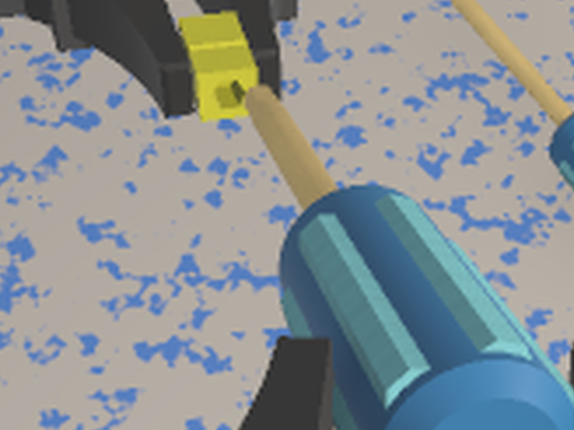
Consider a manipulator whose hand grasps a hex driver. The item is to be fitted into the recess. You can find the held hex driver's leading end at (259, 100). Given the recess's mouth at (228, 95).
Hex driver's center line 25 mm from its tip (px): (285, 142)
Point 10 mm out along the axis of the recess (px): (238, 122)
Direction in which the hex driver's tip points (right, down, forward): [-0.29, -0.47, 0.83]
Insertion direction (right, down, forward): [-0.29, -0.67, 0.69]
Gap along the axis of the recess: 7 mm
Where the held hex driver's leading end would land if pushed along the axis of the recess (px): (252, 81)
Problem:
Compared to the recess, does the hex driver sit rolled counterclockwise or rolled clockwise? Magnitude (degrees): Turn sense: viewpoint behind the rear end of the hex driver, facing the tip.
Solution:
Can't tell exactly from this view: somewhere between 12° clockwise and 16° counterclockwise. I'd look again from closer, or from another side.
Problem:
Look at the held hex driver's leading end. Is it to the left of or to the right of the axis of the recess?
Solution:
Right
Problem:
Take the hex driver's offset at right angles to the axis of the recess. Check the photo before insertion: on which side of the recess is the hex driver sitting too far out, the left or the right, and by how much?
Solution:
The right, 5 mm
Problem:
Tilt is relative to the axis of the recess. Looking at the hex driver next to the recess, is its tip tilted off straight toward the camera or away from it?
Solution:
Its tip is tilted off away from the camera.
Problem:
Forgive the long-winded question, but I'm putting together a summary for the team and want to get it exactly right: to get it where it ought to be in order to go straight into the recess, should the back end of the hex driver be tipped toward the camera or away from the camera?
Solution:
Away
